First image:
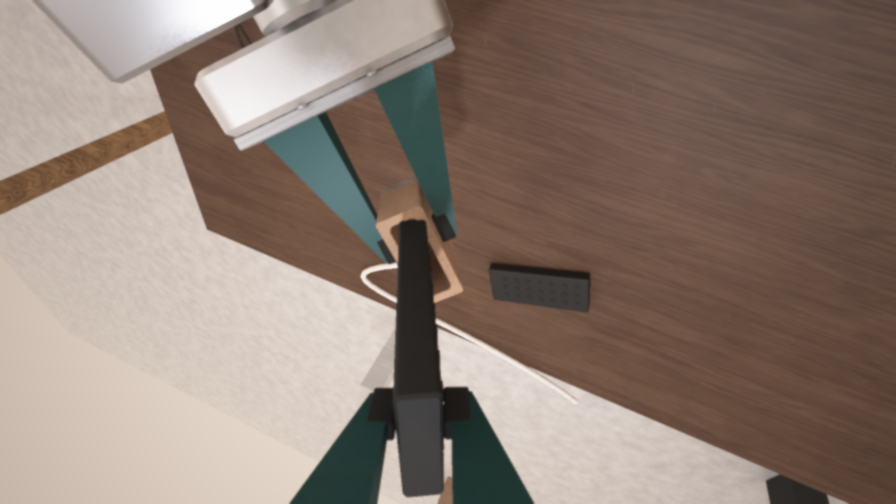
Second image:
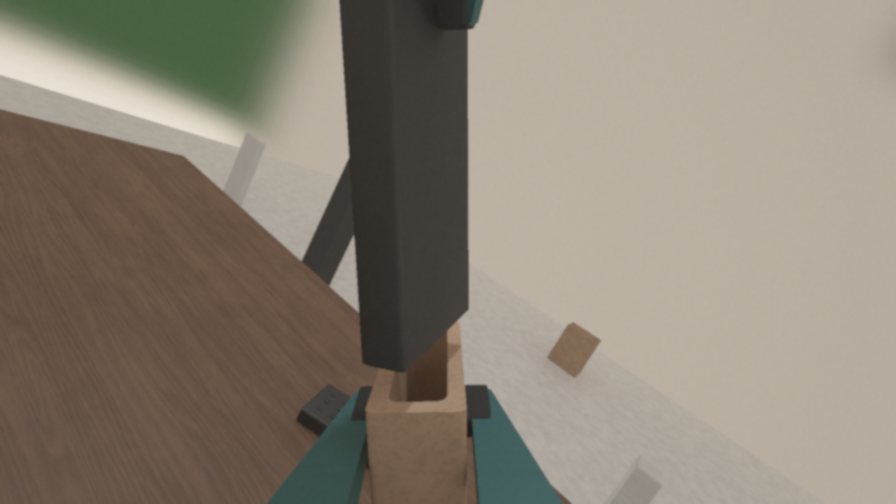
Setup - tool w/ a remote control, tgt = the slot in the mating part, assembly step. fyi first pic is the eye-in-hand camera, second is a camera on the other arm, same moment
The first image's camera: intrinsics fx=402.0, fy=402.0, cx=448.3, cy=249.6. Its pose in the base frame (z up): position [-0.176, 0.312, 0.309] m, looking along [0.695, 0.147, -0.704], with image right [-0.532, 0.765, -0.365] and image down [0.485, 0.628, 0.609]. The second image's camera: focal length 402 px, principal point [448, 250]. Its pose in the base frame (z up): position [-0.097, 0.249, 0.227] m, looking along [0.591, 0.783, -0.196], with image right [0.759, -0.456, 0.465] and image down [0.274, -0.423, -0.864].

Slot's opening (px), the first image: [422, 259]
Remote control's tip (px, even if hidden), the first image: [414, 260]
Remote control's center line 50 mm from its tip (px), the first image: [417, 329]
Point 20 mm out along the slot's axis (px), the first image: [423, 281]
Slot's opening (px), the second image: [422, 356]
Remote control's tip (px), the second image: [423, 334]
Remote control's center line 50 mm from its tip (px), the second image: [418, 153]
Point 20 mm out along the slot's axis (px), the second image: [420, 294]
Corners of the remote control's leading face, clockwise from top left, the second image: [364, 365], [437, 307], [466, 311], [403, 373]
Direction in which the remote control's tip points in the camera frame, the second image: [0.01, 0.98, 0.21]
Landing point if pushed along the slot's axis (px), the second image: [424, 368]
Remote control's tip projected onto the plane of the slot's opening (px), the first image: [414, 249]
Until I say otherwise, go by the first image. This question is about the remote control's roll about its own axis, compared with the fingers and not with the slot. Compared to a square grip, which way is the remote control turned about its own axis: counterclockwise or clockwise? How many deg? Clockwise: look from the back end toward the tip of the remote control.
0 degrees
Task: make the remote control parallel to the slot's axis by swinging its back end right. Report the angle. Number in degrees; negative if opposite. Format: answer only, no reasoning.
0
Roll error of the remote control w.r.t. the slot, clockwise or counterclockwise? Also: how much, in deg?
Clockwise, 23 degrees
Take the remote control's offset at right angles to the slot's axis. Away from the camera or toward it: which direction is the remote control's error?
Toward the camera.
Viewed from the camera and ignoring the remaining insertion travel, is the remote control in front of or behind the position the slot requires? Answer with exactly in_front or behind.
in_front
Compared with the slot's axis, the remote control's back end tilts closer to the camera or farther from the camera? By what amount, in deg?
0 degrees
